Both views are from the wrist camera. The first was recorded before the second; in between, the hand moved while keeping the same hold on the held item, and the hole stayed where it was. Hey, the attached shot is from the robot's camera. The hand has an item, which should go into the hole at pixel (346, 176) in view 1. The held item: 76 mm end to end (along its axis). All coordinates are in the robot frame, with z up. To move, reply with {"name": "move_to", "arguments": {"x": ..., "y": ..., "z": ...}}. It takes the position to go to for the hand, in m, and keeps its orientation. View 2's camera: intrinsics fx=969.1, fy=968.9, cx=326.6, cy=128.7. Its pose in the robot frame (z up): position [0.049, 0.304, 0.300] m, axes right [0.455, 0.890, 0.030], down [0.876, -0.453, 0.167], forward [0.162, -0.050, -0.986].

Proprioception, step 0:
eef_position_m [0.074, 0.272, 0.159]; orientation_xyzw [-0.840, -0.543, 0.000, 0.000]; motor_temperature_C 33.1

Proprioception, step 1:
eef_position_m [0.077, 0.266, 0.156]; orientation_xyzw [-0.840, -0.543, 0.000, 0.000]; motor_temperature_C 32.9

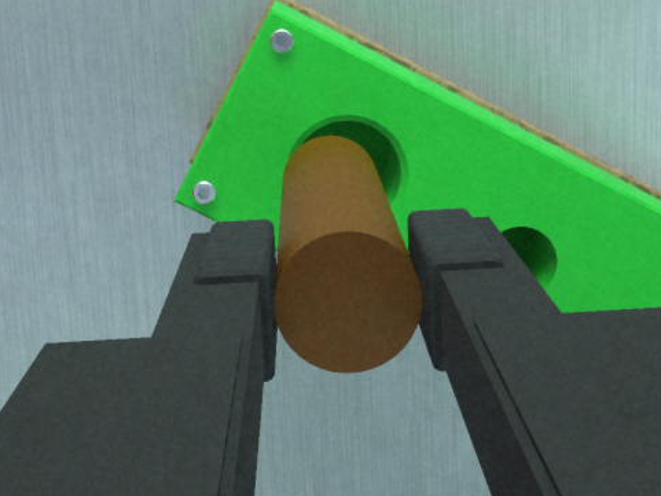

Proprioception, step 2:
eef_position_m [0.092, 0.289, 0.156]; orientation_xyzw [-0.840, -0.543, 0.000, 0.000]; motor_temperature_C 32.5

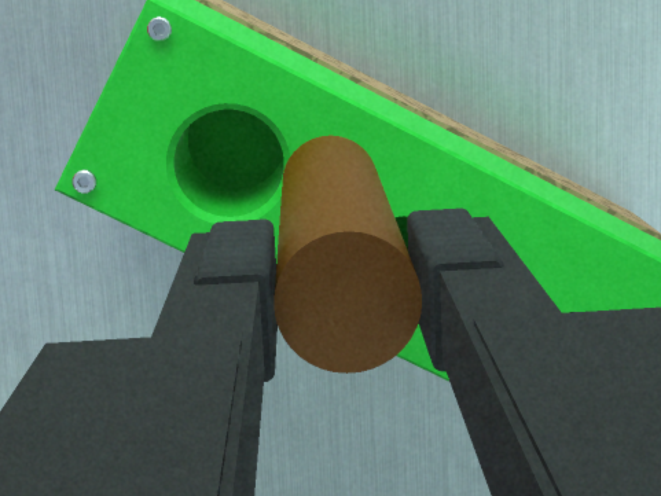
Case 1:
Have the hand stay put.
{"name": "move_to", "arguments": {"x": 0.092, "y": 0.289, "z": 0.156}}
